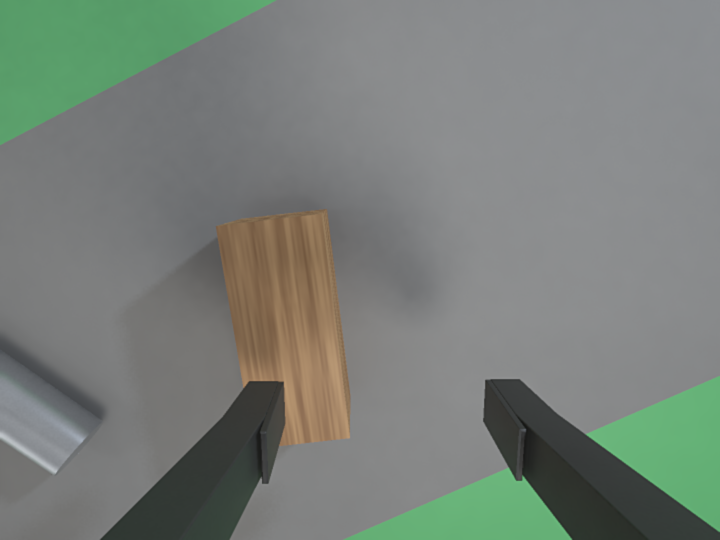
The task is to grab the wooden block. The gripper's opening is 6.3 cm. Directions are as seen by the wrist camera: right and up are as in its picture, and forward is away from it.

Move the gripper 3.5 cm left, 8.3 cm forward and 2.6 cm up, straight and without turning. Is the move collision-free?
No

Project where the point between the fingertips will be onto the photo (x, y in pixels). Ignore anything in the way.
(305, 301)

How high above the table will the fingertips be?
-2.0 cm

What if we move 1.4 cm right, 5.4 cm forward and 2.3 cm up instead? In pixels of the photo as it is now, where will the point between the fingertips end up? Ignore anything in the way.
(410, 313)

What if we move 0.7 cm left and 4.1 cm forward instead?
(362, 372)

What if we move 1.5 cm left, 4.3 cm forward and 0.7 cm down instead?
(342, 387)

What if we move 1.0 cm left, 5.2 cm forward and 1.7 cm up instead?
(355, 326)

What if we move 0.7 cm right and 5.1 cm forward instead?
(394, 367)

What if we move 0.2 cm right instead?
(390, 401)

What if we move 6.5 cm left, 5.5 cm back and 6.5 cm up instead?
(69, 152)
